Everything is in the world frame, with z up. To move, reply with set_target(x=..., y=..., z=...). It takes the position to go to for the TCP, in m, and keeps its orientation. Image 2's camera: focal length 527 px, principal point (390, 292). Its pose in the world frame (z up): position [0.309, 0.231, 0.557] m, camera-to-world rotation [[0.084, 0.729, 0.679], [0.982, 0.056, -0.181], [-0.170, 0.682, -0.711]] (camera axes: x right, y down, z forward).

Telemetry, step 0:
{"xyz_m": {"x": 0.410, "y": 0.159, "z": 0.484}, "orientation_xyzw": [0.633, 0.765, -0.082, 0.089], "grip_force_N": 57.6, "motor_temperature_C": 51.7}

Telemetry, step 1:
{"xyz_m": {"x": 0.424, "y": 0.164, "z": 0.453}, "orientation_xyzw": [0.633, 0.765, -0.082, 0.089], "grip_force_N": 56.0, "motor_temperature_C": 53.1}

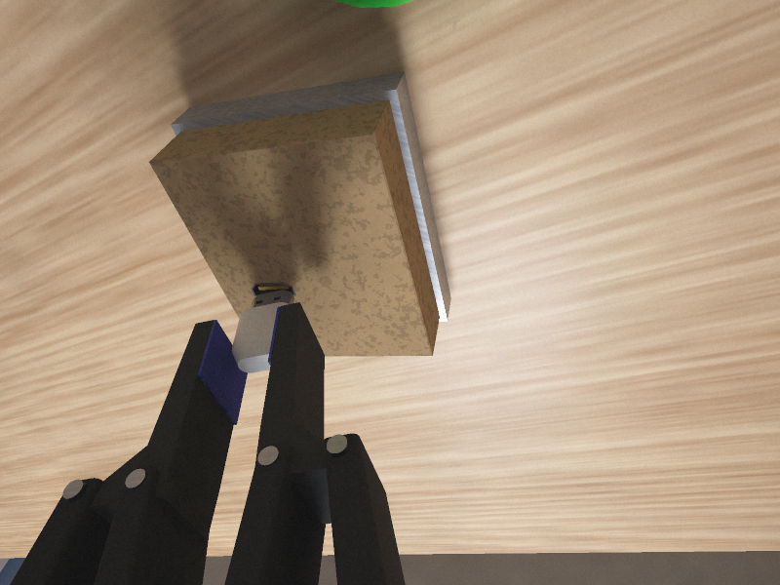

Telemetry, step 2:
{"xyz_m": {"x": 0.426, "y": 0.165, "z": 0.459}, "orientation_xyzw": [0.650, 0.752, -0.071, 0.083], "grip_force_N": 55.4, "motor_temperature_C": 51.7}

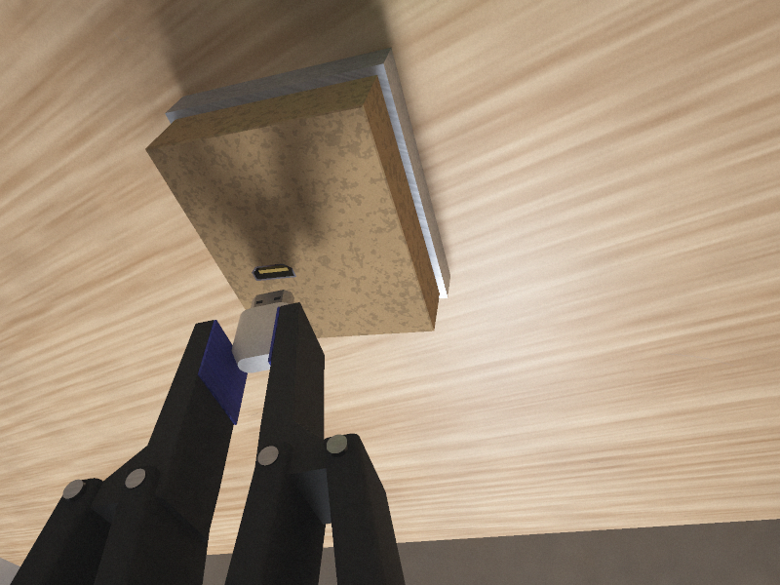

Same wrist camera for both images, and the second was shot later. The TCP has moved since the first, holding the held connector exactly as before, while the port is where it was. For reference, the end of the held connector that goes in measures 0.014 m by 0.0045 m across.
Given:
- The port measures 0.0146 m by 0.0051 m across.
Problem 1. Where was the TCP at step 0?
{"x": 0.410, "y": 0.159, "z": 0.484}
